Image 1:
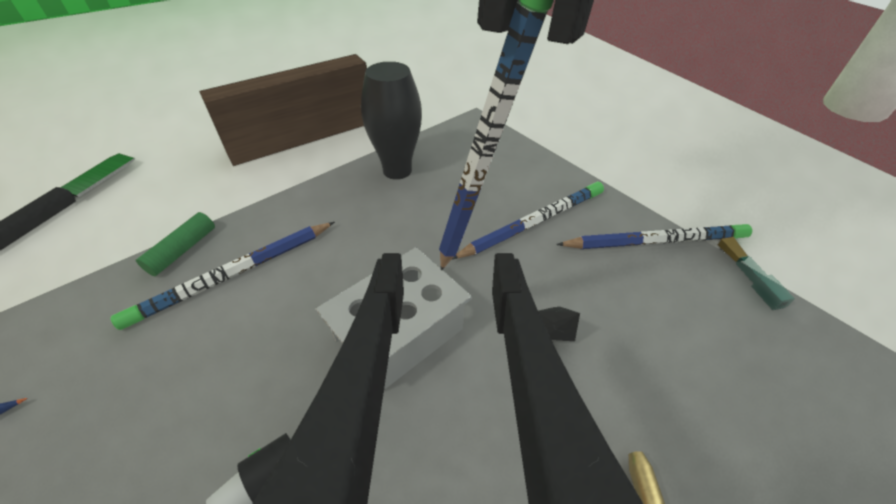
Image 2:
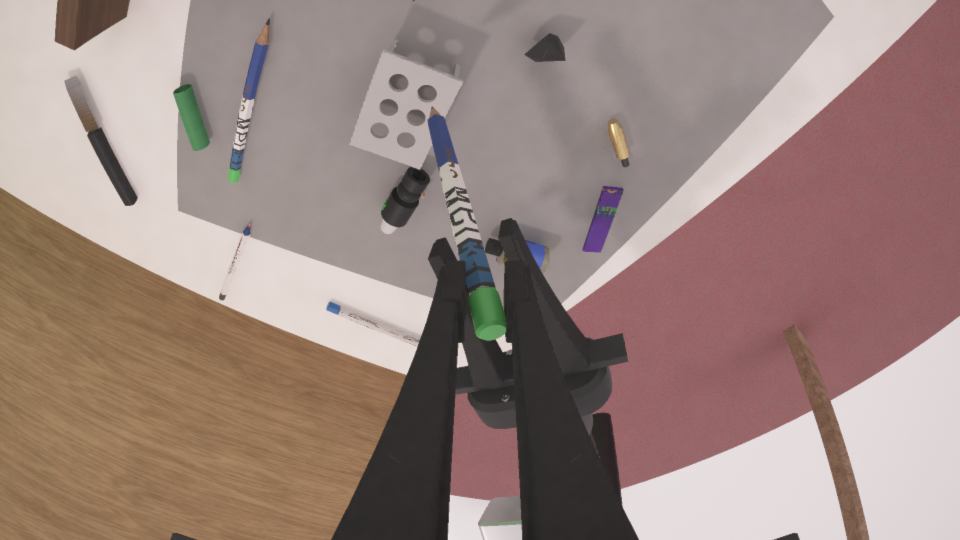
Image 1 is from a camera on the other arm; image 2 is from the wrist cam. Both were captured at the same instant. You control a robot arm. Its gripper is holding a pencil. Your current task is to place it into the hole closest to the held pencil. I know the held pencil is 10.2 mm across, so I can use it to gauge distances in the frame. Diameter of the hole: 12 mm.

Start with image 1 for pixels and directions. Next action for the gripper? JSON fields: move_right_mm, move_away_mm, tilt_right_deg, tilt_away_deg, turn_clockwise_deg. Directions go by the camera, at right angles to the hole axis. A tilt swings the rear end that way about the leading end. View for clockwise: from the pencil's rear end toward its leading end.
{"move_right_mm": -5.6, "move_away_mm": 0.8, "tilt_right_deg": -11, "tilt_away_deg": 5, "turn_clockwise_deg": 0}
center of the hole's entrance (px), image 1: x=431, y=292
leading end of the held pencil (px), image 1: x=441, y=269
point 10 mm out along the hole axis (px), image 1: x=431, y=281
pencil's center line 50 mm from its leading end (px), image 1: x=464, y=204
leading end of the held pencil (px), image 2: x=432, y=107
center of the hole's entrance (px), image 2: x=426, y=93
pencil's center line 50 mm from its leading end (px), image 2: x=445, y=155
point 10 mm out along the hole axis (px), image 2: x=425, y=101
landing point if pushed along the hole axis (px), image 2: x=435, y=91
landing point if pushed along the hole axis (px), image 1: x=441, y=293

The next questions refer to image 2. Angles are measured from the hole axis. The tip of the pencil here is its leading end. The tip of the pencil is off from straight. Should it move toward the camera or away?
toward

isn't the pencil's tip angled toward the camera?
no
